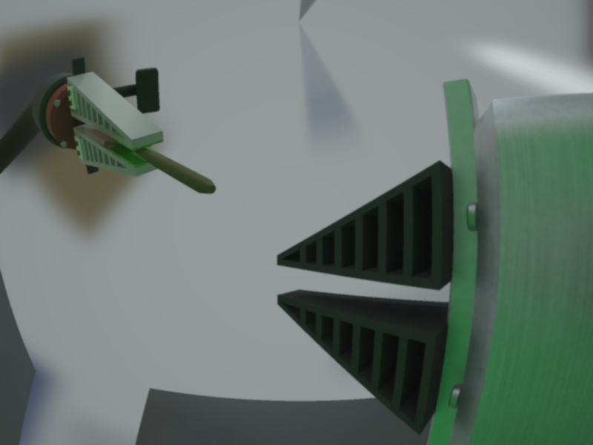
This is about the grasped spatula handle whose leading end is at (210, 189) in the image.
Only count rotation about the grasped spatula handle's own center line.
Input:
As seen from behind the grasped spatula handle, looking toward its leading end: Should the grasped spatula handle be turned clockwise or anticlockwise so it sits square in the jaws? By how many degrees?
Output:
Clockwise, 18 deg
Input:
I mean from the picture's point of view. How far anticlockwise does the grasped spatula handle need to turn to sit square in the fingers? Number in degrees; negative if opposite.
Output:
18
